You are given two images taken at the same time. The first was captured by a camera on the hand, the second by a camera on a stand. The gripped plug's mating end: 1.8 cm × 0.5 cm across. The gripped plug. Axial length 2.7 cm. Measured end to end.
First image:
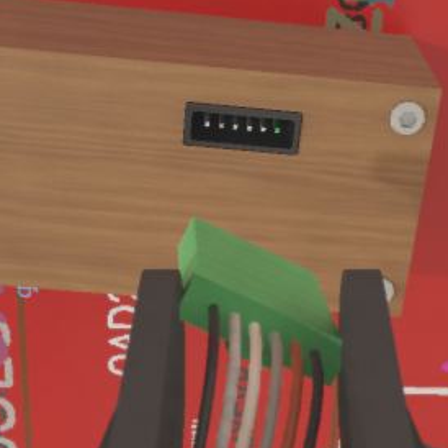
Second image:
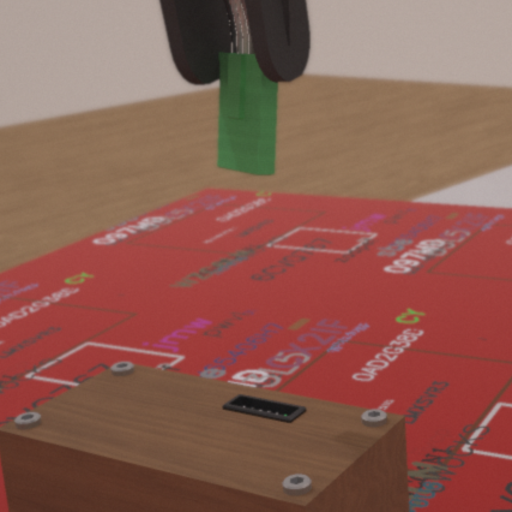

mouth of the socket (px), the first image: [242, 130]
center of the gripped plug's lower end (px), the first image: [246, 260]
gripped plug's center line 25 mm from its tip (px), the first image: [262, 324]
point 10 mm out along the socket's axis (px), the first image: [243, 149]
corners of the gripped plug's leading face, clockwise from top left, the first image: [193, 215], [315, 272], [297, 304], [176, 248]
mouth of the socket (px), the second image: [263, 405]
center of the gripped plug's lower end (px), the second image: [245, 171]
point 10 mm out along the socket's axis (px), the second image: [260, 368]
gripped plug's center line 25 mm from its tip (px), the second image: [248, 64]
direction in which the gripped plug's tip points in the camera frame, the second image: [-0.05, 0.99, 0.15]
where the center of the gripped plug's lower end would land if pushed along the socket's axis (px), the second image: [265, 401]
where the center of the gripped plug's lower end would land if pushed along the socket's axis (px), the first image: [237, 118]
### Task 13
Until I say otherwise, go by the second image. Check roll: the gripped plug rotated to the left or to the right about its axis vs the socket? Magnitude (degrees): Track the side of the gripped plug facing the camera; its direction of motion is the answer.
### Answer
left, 21.3 degrees
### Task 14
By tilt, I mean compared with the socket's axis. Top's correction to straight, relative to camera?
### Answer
5.8° toward the camera.
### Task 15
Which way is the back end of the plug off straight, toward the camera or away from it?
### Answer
Away from the camera, by 5.8°.
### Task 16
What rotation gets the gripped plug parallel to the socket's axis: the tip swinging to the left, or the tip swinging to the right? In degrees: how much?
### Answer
right, 6.6 degrees
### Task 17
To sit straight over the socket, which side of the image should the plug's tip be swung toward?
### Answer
Right
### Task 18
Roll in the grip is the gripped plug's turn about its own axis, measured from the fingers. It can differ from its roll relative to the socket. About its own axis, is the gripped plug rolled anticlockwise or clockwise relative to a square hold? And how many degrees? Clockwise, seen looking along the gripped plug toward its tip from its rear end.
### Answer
clockwise, 27.0 degrees
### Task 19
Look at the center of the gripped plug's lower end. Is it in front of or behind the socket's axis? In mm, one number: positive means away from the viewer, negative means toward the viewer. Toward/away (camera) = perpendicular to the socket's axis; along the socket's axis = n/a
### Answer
2
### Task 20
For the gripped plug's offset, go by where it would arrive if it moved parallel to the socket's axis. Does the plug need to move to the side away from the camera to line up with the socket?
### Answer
No
